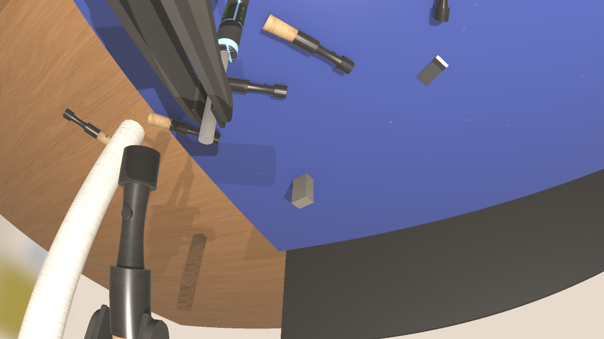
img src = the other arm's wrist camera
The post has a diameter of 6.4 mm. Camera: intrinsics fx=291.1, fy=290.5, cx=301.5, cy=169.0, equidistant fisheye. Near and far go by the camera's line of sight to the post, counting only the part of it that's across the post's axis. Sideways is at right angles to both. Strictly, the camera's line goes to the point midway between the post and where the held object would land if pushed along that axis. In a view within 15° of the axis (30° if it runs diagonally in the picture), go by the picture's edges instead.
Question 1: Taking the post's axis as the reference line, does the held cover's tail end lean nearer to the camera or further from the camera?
further

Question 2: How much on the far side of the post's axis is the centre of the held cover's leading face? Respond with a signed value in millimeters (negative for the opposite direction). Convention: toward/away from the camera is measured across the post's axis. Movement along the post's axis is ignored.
-0.4

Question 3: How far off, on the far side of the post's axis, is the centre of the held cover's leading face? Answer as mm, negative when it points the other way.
-0.4

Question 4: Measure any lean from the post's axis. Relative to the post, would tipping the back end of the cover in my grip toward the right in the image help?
No

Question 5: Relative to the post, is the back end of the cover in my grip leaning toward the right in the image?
Yes

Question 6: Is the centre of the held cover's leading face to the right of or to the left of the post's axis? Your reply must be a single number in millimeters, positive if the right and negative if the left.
-24.4

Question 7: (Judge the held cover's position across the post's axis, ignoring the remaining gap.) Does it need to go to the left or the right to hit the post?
right

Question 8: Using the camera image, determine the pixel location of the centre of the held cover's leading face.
(142, 152)

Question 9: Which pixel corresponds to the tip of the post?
(205, 140)

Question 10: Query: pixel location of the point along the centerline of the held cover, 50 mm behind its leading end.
(130, 285)

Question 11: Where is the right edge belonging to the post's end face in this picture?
(212, 142)

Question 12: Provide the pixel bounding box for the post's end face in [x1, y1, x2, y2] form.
[198, 136, 213, 144]

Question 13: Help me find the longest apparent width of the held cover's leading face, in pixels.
37 px

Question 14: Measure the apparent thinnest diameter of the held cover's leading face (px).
13 px

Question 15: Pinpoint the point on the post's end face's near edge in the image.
(207, 136)

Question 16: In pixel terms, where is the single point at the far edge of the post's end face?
(204, 144)

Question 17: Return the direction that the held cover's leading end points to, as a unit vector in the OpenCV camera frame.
[-0.01, -0.95, 0.31]

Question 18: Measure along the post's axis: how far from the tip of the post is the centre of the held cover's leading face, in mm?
12.0 mm

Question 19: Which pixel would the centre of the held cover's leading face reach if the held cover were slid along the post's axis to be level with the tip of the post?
(149, 126)
